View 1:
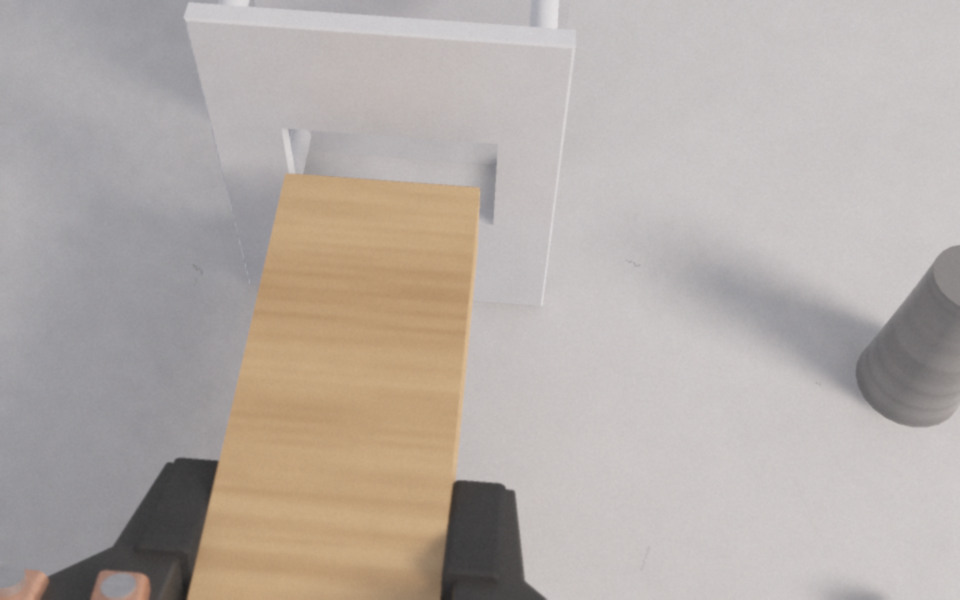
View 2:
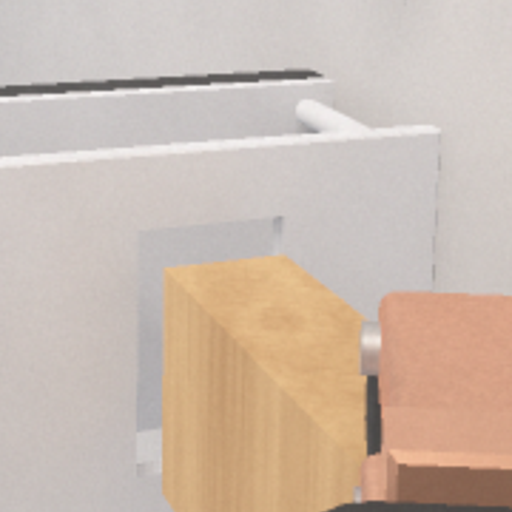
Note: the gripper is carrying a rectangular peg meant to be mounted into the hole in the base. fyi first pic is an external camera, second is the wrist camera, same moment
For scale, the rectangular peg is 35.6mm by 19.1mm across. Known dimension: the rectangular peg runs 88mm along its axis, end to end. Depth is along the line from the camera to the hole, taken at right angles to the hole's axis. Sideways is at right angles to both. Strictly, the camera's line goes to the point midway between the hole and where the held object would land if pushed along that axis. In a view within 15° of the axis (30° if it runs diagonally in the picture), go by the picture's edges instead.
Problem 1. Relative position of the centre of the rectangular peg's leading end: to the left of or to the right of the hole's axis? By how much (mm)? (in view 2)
Left, 1.4 mm

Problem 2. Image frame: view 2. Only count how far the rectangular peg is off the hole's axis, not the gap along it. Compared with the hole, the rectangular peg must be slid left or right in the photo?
Right
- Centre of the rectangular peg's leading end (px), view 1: (385, 209)
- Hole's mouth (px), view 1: (391, 178)
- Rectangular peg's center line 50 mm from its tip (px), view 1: (348, 444)
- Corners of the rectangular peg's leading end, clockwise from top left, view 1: (293, 173), (474, 186), (472, 242), (302, 229)
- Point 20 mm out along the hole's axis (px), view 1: (379, 260)
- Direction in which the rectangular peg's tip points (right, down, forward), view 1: [0.07, -0.82, 0.57]
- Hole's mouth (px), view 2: (210, 346)
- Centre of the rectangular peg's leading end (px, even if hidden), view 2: (220, 370)
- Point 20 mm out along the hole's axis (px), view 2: (258, 397)
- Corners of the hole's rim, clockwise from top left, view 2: (137, 230), (283, 216), (277, 452), (136, 476)
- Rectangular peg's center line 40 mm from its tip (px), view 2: (334, 496)
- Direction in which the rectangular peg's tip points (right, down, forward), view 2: [-0.38, -0.19, 0.91]
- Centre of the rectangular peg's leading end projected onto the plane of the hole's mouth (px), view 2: (199, 348)
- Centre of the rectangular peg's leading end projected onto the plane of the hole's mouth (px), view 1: (391, 172)

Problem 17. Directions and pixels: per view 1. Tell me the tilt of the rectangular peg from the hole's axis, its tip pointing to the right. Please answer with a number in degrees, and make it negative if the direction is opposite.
0
